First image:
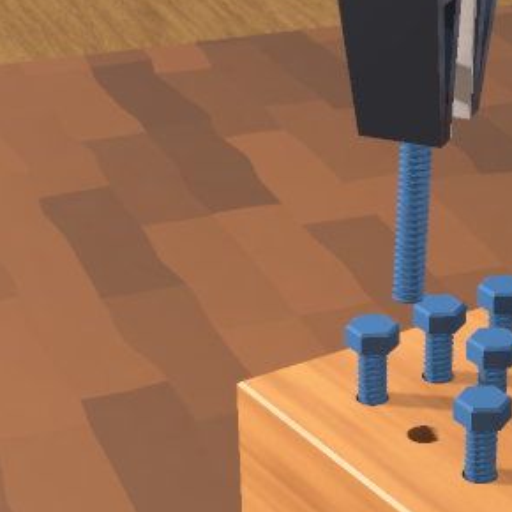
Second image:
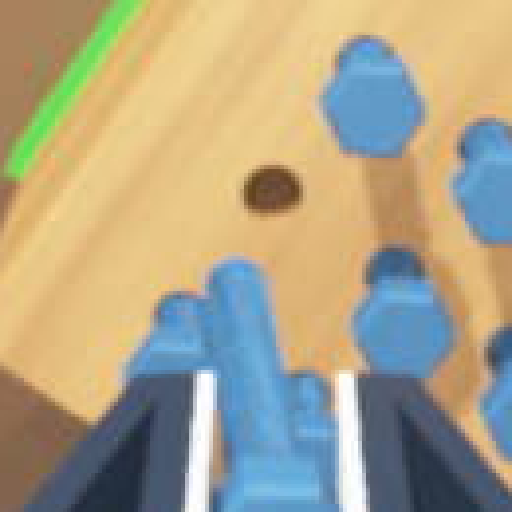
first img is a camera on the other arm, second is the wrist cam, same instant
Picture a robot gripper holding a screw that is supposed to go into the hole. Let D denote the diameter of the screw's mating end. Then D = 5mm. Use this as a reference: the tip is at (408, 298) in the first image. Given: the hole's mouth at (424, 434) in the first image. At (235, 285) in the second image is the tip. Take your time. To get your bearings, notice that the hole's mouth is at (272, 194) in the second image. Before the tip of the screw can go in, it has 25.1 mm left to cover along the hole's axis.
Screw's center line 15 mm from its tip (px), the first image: (413, 203)
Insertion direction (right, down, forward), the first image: [-0.01, 0.86, 0.50]
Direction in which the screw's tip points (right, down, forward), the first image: [-0.05, 0.90, 0.43]
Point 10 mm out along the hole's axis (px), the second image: (272, 236)
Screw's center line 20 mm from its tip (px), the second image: (255, 410)
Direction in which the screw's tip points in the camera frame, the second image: [-0.09, -0.17, 0.98]
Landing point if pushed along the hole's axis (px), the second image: (241, 172)
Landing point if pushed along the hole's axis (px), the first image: (405, 440)

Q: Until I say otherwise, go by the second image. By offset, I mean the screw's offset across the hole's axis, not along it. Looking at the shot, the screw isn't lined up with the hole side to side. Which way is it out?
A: Left

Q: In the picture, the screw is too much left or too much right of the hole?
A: Too much left

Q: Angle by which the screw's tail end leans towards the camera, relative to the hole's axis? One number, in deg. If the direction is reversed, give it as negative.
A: 0

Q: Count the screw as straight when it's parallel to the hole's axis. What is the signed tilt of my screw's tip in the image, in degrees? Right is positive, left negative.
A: -5°

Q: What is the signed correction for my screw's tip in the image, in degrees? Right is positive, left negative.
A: 5°

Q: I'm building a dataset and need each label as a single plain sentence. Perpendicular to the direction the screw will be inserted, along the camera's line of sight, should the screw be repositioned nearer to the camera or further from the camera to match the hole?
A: It should be repositioned further from the camera.
